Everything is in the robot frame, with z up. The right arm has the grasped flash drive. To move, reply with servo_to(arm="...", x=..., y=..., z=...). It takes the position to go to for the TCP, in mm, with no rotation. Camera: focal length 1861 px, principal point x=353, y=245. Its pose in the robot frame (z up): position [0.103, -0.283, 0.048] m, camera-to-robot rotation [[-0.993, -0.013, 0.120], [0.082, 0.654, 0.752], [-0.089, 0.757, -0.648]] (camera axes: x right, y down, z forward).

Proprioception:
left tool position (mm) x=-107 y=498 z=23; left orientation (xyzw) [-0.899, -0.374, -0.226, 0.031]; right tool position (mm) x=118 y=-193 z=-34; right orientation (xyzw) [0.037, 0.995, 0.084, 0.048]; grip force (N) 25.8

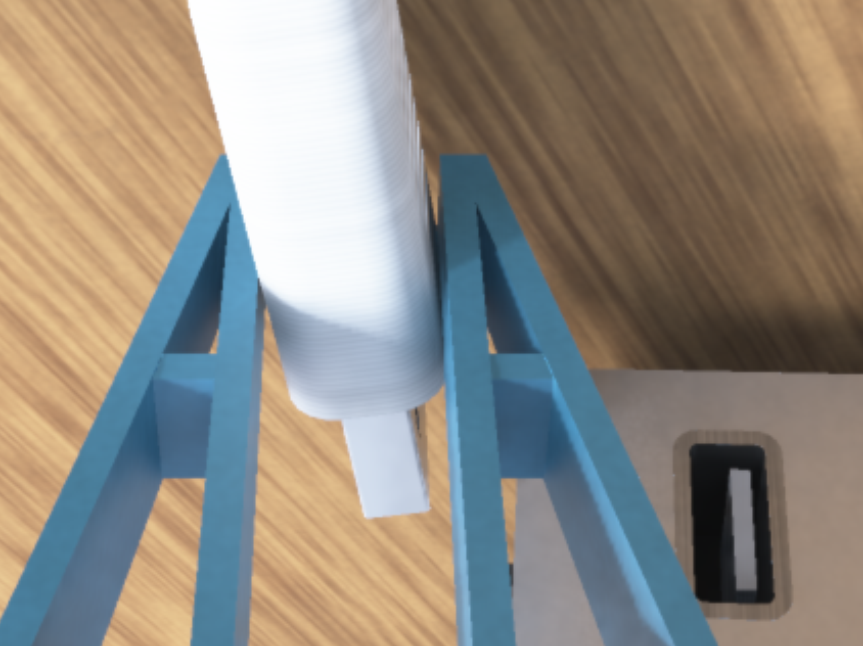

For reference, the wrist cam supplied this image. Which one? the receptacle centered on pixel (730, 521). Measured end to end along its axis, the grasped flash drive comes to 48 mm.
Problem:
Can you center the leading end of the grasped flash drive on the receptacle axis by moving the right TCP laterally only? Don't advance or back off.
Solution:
servo_to(arm="right", x=95, y=-193, z=-31)
